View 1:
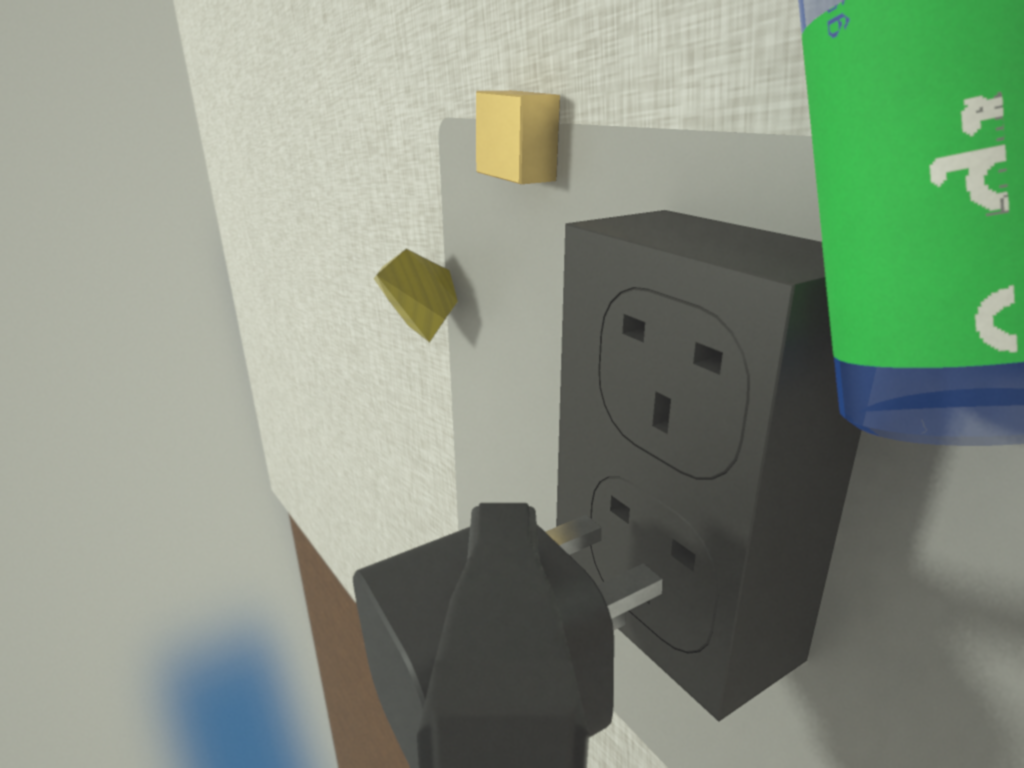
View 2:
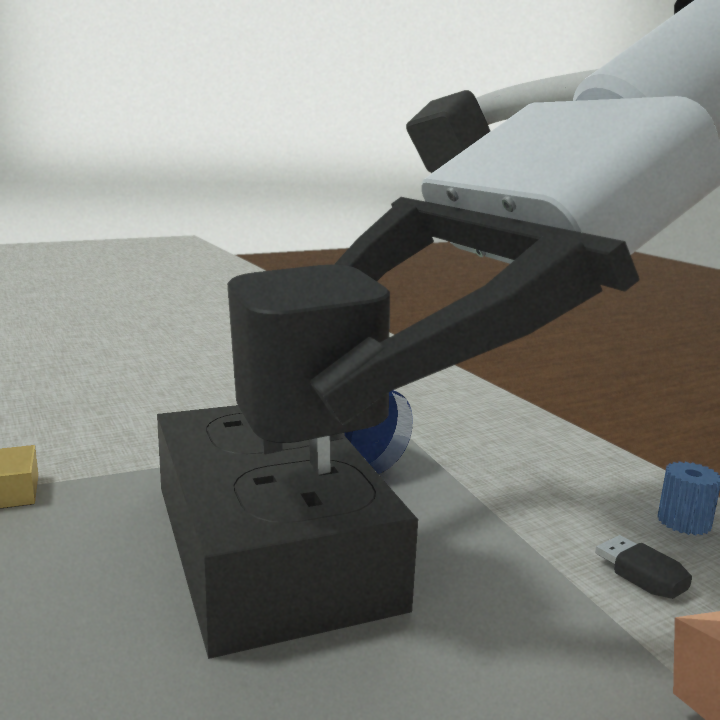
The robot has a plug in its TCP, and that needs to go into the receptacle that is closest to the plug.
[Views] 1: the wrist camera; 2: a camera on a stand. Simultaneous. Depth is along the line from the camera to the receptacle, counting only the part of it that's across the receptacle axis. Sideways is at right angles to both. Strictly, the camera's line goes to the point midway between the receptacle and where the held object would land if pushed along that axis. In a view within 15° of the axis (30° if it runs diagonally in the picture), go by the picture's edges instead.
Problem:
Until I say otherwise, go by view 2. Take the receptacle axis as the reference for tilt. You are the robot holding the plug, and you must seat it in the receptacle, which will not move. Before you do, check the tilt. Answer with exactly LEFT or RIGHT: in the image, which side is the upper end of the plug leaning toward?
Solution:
LEFT
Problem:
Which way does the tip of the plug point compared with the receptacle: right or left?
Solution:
Right
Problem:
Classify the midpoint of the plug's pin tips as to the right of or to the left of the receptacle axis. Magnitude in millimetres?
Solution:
Right, 2.5 mm
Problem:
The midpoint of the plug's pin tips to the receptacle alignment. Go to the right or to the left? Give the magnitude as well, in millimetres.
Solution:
Left, 2.5 mm
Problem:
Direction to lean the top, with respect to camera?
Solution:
Away from the camera.
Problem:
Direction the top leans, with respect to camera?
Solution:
Toward the camera.
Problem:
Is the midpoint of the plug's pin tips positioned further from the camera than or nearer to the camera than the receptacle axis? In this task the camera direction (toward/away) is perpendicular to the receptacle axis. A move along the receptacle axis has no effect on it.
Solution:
Further
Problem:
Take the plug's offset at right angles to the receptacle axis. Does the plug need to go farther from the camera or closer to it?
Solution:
Closer to the camera, by 1.3 mm.
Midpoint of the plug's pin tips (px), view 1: (622, 582)
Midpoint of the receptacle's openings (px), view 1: (646, 562)
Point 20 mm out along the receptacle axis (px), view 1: (584, 592)
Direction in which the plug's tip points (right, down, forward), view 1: [0.87, -0.25, 0.43]
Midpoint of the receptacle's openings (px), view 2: (304, 488)
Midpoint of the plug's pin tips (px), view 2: (312, 457)
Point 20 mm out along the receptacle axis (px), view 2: (305, 432)
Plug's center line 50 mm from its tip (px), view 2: (307, 312)
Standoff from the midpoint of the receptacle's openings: 10.5 mm
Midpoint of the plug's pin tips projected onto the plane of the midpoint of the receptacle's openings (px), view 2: (312, 486)
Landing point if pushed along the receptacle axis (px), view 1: (654, 566)
